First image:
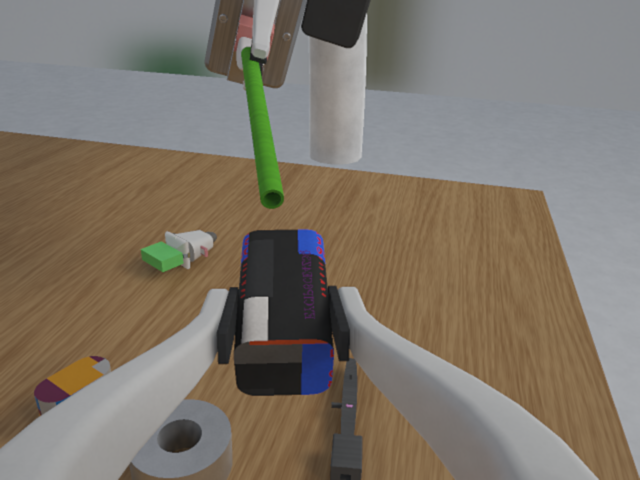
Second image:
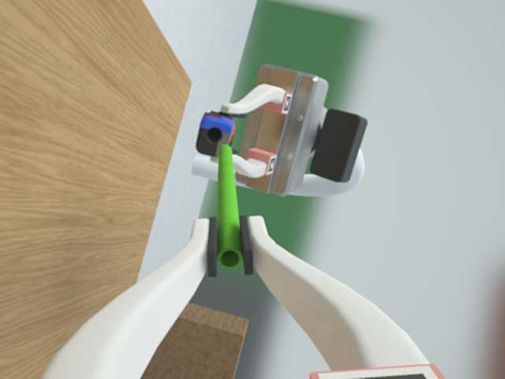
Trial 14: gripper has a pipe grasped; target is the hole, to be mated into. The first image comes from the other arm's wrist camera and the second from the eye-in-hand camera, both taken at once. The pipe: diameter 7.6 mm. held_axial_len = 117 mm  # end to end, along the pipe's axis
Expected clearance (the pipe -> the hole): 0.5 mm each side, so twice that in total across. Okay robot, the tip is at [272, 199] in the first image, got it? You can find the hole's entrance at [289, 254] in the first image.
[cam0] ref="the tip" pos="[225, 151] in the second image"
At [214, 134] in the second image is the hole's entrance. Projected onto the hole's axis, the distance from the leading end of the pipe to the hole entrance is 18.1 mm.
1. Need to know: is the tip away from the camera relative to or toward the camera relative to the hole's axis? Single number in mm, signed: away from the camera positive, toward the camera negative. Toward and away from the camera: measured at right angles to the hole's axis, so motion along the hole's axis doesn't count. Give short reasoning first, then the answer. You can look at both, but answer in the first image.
Tip at [272, 199], hole at [289, 254]
Gap along the axis ≈ 18.1 mm
Pushed straight in, it lands at [271, 235]
Its miss has a component of 18.9 px toward the camera
Scale that way ≈ 2.63 px/mm
Offset = 18.9 / 2.63 = 7.2 mm
Final answer: -7.2
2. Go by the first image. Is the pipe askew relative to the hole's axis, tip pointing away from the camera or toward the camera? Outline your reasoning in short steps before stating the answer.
Tip at [272, 199]
50 mm back along its center line: [259, 122]
If it were straight, that would be at [273, 125]
The difference has a component of 3.3 px toward the camera
At about 2.37 px/mm, that's 3.3 / 2.37 = 1.4 mm
Its back end leans asin(1.4 / 50) = 2° that way, so its tip points away from the camera
Final answer: away
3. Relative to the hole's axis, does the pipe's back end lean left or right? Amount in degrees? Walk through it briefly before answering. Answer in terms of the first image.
Tip at [272, 199]
50 mm back along its center line: [259, 122]
If it were straight, that would be at [273, 125]
The difference has a component of 13.6 px left
At about 2.61 px/mm, that's 13.6 / 2.61 = 5.2 mm
Its back end leans asin(5.2 / 50) = 6° that way, so its tip points right
Final answer: 6° left
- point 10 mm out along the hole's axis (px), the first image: [288, 233]
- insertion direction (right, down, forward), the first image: [0.06, 0.63, -0.78]
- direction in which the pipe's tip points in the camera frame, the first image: [0.16, 0.65, -0.75]
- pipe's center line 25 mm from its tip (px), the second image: [225, 164]
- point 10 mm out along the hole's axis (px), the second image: [214, 137]
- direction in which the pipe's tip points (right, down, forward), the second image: [-0.07, -0.36, 0.93]
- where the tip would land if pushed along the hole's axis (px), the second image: [224, 145]
